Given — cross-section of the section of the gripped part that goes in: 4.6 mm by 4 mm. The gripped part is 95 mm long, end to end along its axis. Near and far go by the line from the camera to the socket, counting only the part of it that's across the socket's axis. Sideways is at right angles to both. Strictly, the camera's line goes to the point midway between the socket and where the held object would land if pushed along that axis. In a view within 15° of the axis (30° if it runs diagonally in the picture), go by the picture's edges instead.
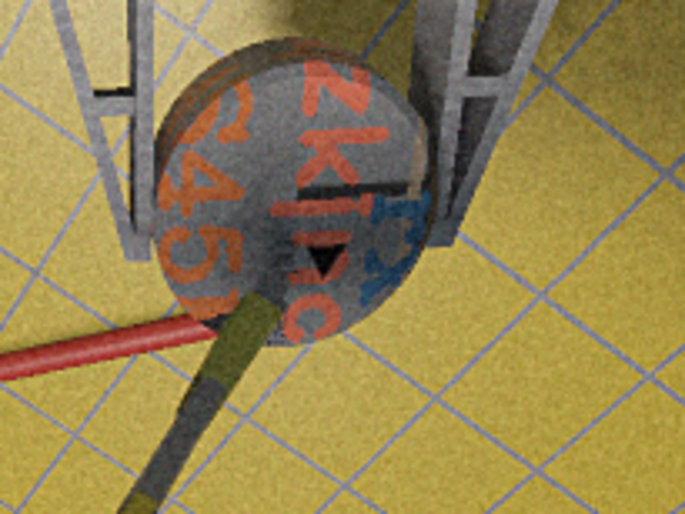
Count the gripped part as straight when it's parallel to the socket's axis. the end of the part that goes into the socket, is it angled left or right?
right
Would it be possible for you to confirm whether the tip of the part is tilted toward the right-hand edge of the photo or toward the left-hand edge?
It is tilted toward the right-hand edge.
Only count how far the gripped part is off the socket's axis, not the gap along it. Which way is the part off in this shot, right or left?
It's off to the left.
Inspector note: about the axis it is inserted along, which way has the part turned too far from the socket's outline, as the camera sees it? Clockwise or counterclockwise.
clockwise
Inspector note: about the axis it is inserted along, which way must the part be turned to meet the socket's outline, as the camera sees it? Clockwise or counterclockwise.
counterclockwise
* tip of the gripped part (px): (272, 287)
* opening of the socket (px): (325, 256)
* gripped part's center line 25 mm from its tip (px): (233, 350)
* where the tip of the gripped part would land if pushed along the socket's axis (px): (268, 277)
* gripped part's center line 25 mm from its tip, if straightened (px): (303, 356)
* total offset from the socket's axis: 9.0 mm
